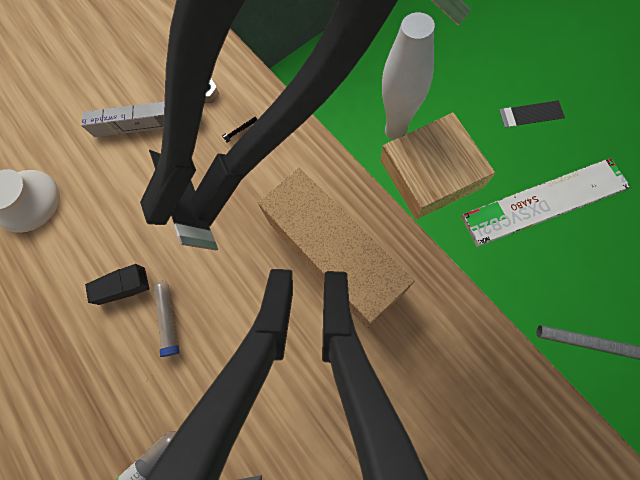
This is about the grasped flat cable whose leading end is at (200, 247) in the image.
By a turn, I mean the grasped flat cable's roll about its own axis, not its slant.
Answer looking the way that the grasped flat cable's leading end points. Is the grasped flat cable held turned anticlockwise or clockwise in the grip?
Anticlockwise

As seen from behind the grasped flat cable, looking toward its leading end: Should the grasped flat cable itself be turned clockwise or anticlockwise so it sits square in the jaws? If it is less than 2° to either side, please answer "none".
Clockwise
